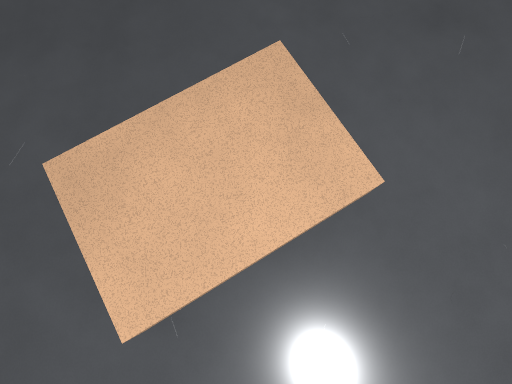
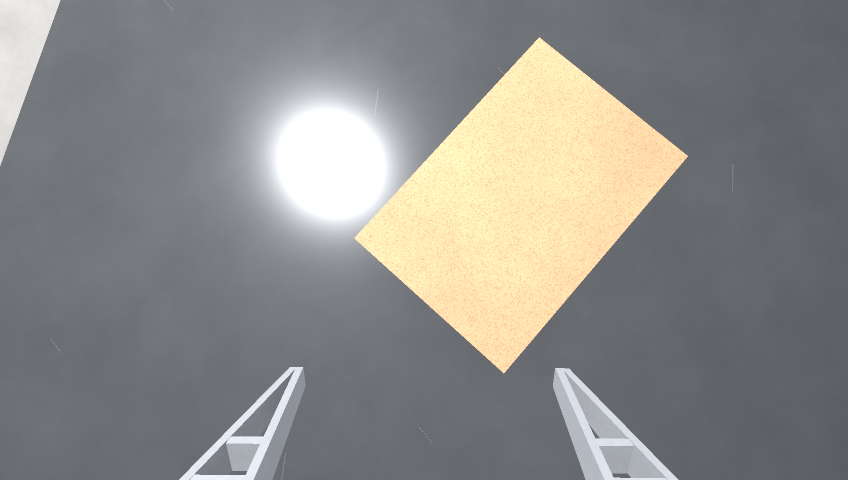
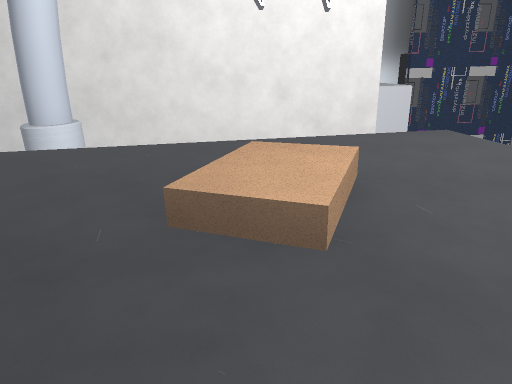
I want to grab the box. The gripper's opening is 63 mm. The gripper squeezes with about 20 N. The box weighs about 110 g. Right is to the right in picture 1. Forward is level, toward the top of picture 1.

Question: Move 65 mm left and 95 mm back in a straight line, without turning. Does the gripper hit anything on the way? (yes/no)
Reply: no
